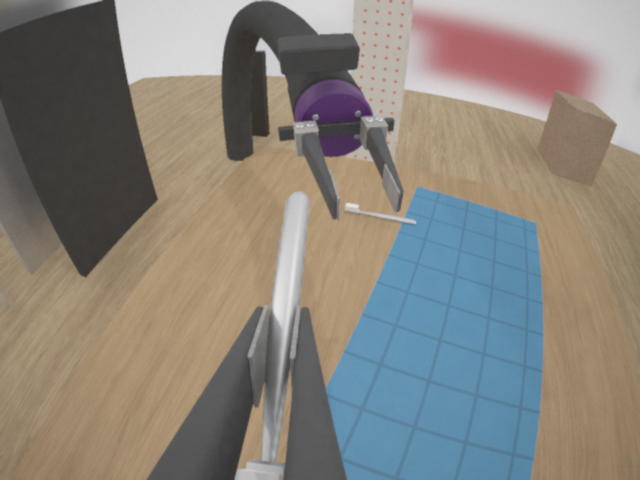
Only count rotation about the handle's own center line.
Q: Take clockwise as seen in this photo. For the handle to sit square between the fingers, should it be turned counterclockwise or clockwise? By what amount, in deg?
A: Clockwise, 17.3 deg

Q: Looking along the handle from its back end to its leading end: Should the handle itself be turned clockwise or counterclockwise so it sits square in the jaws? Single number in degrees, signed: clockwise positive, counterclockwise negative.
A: +17.3

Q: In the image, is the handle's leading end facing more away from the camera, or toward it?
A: Away
